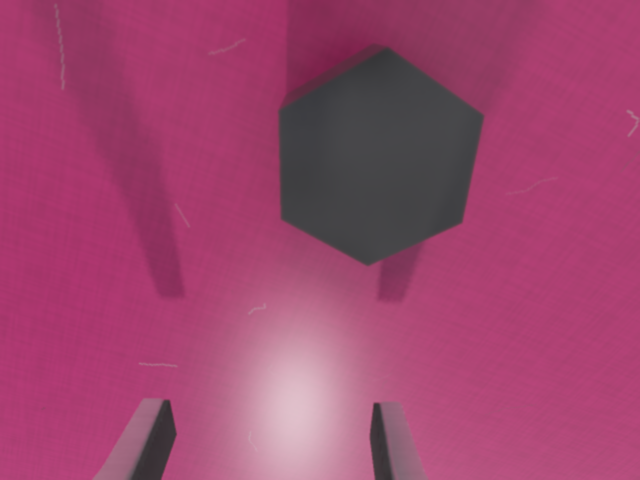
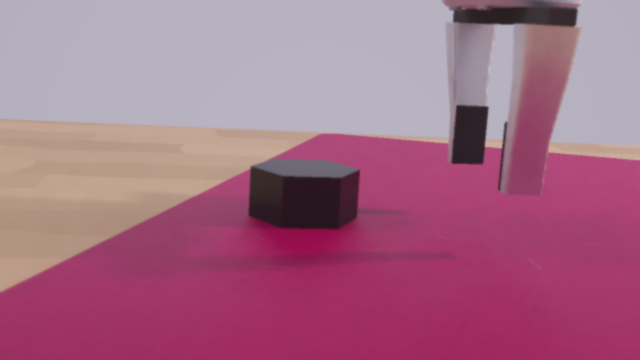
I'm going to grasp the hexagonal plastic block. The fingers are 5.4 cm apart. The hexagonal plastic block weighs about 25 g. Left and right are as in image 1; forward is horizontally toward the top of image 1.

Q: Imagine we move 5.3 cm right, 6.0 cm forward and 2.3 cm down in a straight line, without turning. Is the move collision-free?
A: No
